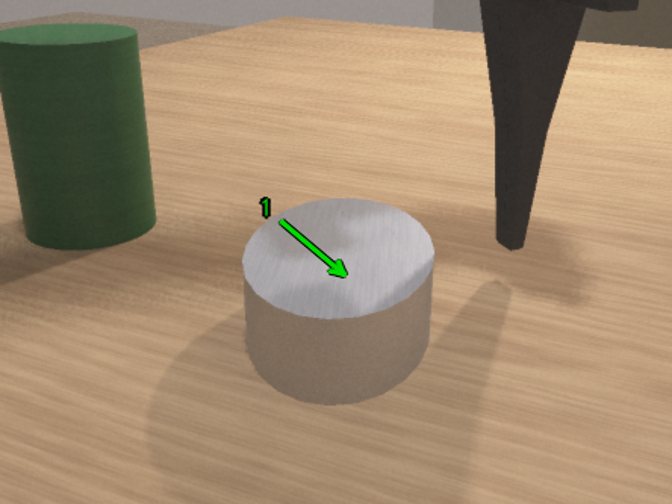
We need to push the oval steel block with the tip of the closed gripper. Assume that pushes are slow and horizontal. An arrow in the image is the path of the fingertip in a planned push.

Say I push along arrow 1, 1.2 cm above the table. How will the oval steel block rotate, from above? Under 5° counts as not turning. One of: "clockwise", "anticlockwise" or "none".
clockwise
